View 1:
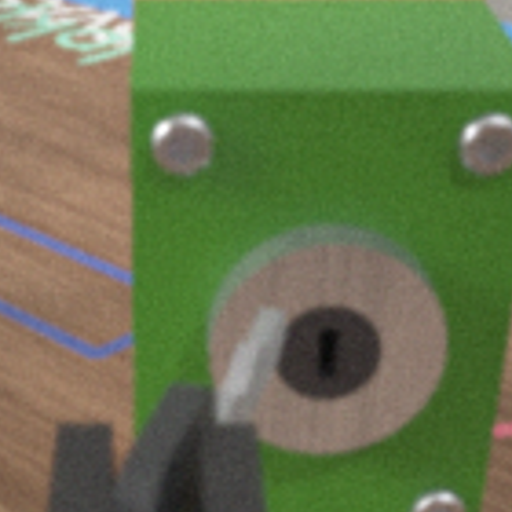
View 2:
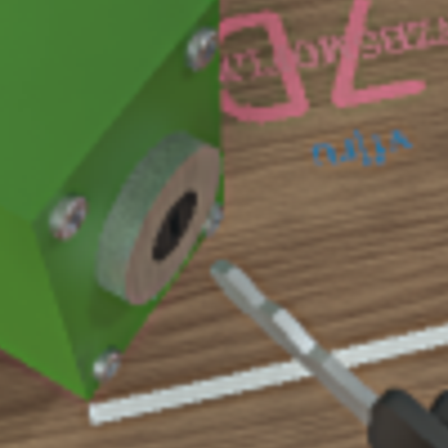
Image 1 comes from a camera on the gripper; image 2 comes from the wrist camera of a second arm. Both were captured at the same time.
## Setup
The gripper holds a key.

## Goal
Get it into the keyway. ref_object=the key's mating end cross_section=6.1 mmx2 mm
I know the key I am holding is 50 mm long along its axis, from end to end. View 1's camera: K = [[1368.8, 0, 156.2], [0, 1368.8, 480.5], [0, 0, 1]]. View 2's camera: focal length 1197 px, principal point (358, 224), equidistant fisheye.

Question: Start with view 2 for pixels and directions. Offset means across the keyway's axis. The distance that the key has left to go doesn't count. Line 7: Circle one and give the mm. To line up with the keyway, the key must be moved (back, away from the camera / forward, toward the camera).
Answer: Back, away from the camera, 13 mm

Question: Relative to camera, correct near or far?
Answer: Far

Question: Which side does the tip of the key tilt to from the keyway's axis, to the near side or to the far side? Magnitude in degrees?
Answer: 9 degrees to the far side

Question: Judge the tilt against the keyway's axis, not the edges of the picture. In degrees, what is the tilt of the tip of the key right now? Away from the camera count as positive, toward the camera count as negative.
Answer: +9°

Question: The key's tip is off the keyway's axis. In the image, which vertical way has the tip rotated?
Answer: Up

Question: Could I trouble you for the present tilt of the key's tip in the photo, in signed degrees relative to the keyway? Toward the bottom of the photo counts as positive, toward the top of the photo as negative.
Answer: -13°
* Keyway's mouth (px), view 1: (327, 353)
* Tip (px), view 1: (275, 319)
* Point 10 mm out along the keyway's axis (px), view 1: (337, 400)
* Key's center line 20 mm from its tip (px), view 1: (228, 412)
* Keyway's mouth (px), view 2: (174, 226)
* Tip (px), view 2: (216, 266)
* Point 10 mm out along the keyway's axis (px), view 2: (231, 256)
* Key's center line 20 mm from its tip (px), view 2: (319, 361)
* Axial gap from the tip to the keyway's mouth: 12 mm
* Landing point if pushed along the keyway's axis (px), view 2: (142, 226)
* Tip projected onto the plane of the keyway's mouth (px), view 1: (267, 266)

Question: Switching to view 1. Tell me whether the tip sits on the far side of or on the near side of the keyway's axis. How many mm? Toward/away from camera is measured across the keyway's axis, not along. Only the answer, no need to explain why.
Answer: 12 mm to the near side
